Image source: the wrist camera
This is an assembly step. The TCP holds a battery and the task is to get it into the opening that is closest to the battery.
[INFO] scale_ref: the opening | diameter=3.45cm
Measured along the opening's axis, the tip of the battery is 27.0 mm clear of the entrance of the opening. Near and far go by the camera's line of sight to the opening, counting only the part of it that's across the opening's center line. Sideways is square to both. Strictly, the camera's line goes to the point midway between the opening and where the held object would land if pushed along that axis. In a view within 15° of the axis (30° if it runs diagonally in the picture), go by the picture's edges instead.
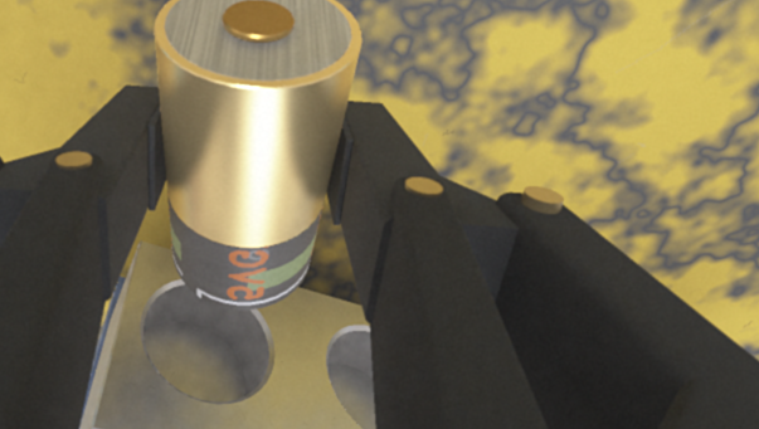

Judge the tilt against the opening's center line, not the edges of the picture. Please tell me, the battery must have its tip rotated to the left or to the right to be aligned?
To the left.

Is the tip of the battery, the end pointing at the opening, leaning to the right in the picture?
Yes

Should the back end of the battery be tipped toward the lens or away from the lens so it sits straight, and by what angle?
Away from the lens, 17°

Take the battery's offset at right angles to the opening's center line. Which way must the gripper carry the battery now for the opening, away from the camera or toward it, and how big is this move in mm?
Toward the camera, 4 mm.

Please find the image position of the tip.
[241, 248]

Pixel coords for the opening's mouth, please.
[209, 334]

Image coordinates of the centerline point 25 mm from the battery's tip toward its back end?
[246, 177]

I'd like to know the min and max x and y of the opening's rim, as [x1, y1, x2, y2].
[144, 281, 270, 398]

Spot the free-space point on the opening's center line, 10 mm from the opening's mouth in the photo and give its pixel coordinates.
[222, 311]

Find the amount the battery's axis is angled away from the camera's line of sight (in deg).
35

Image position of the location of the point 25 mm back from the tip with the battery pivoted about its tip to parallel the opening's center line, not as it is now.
[282, 169]

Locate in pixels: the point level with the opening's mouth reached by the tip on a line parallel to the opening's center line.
[205, 316]

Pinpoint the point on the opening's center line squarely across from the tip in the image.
[247, 266]

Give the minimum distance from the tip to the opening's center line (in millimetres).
6
